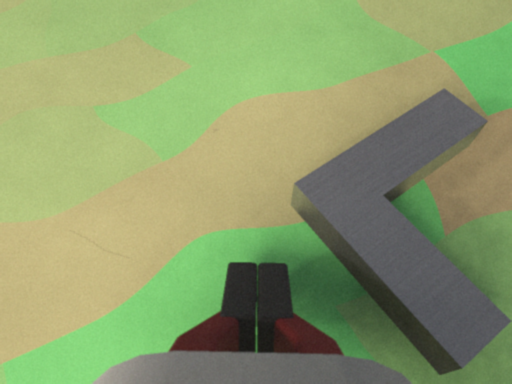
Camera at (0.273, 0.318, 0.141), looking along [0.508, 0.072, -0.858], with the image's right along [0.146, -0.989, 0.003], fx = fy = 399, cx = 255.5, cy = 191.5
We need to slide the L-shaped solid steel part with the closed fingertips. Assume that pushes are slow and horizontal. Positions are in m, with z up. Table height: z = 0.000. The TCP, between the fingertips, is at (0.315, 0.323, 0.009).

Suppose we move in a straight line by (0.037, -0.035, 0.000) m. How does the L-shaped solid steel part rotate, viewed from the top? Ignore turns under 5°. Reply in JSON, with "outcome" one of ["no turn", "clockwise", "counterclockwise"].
{"outcome": "clockwise"}

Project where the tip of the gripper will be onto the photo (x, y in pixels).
(363, 203)

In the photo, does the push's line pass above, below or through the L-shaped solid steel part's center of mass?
Above it

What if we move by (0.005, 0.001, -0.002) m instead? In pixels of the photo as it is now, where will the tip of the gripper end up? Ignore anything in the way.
(257, 273)

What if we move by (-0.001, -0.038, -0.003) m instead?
(369, 306)

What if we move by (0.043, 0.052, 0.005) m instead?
(141, 155)

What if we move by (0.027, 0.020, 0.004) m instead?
(212, 201)
